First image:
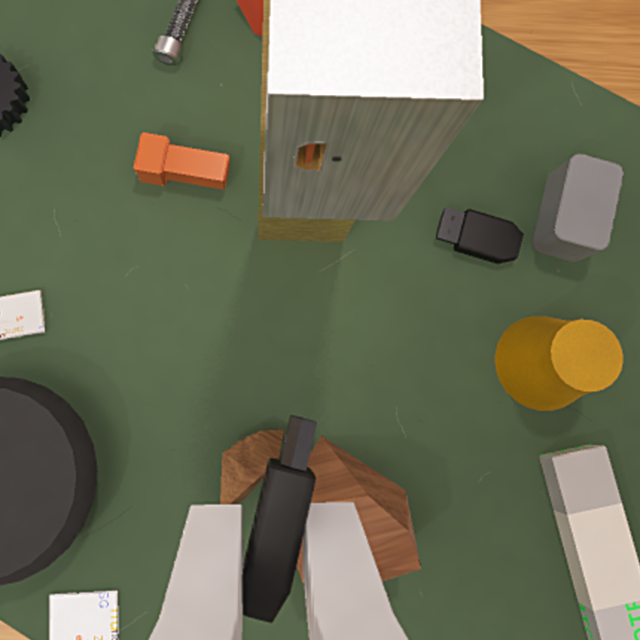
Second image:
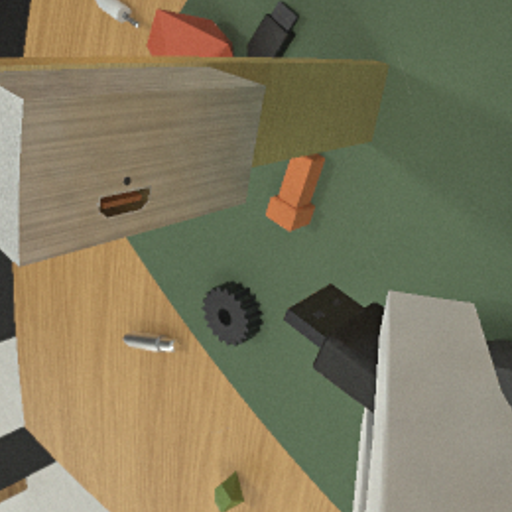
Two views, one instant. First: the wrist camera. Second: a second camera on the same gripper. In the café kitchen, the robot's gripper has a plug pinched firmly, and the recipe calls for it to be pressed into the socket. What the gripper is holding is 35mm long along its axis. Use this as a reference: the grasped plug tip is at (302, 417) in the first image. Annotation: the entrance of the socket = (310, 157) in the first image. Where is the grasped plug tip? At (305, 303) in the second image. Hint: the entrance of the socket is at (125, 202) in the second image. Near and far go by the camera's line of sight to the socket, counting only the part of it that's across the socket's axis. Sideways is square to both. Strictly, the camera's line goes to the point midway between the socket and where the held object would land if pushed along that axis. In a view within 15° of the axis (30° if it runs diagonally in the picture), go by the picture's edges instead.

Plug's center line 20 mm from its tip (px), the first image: (277, 526)
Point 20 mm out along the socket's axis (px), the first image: (308, 254)
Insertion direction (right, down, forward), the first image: [0.03, -0.98, 0.19]
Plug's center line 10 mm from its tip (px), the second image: (348, 335)
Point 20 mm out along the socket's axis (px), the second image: (184, 237)
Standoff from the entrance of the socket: 51.1 mm
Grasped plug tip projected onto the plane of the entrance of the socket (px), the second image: (127, 204)
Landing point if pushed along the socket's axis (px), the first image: (306, 158)

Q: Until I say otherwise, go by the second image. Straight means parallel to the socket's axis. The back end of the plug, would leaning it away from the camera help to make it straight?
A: No

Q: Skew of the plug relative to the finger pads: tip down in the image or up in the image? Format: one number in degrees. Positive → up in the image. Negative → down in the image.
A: 15

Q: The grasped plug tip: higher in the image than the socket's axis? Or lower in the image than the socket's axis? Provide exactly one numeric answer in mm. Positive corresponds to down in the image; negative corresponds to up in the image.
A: 0.1

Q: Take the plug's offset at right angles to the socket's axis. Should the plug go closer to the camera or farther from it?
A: Closer

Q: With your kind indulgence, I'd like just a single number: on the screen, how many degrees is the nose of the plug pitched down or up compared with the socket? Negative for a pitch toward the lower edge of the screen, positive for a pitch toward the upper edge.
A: +10°

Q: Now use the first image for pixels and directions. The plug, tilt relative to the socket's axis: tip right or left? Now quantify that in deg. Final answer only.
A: 12 deg right

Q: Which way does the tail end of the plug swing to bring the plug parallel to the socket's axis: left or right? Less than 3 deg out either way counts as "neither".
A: Right
